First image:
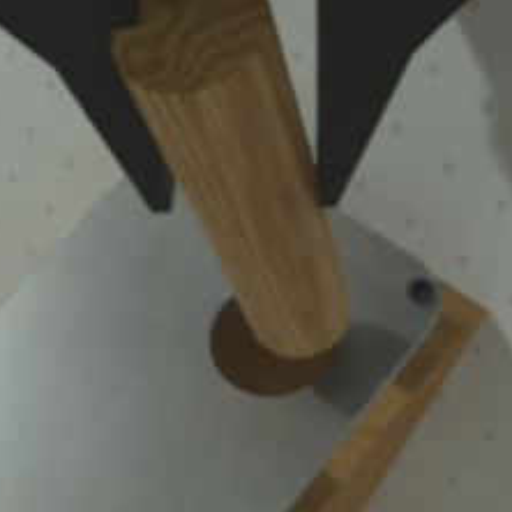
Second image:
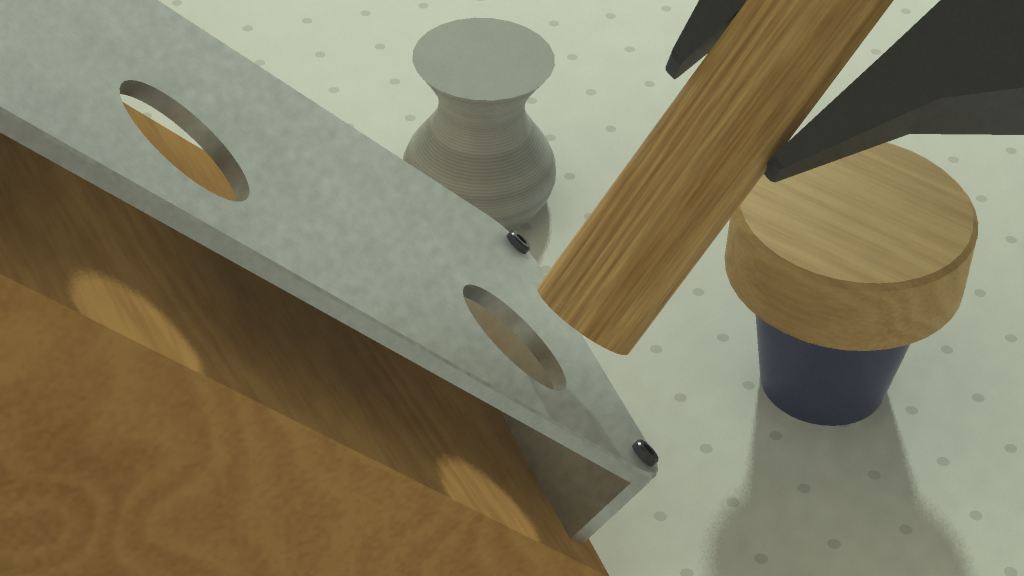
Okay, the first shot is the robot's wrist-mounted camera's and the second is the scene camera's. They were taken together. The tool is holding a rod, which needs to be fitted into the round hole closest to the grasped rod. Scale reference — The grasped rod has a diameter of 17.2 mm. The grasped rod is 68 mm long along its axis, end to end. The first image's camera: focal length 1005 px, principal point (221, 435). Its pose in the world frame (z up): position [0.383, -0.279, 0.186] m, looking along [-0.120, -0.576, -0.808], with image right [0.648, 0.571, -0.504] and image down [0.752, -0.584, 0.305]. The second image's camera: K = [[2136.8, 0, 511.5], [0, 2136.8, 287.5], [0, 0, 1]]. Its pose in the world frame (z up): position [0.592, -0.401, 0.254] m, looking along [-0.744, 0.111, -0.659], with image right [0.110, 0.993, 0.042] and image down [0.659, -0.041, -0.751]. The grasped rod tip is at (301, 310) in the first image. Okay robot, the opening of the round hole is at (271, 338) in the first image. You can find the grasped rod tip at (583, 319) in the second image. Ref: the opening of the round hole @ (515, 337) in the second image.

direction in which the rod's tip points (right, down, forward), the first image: [0.24, 0.32, 0.92]
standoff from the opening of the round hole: 9.6 mm
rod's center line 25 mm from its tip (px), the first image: (271, 233)

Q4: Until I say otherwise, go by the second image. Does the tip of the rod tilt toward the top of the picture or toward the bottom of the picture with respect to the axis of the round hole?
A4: down

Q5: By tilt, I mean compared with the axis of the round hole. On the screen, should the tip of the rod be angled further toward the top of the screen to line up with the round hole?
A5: Yes
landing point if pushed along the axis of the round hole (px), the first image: (301, 334)

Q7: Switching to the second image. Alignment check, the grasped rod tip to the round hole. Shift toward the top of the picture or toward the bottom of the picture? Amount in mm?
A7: 5.3 mm up
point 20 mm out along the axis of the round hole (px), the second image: (607, 247)
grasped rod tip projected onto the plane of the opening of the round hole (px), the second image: (539, 362)
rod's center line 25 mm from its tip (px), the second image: (681, 188)
